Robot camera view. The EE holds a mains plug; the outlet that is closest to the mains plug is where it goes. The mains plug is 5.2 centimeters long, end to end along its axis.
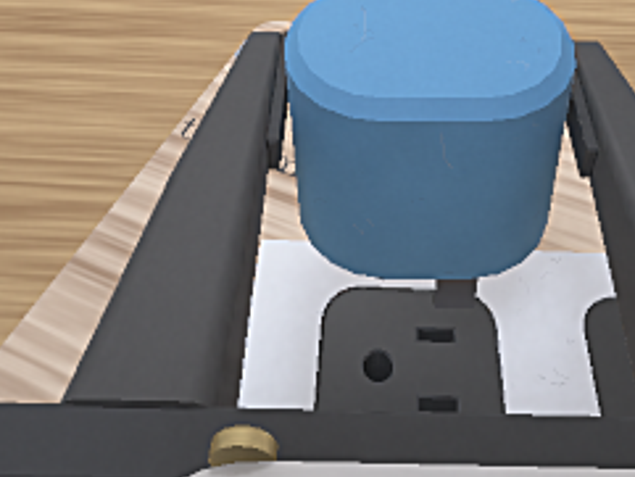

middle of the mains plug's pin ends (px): (419, 268)
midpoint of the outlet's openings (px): (409, 367)
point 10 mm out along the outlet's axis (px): (412, 337)
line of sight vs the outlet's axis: 28°
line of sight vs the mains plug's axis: 33°
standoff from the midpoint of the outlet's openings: 32 mm
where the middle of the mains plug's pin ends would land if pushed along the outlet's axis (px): (409, 372)
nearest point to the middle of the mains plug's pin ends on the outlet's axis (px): (420, 263)
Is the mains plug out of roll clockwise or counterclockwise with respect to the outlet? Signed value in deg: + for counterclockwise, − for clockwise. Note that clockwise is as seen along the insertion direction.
1
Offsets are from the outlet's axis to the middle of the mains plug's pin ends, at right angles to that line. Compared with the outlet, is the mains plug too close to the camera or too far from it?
Too close
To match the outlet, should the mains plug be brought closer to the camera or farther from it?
Farther
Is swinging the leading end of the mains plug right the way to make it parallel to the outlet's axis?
no
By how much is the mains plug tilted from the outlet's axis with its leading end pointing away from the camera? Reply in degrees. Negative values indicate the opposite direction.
1
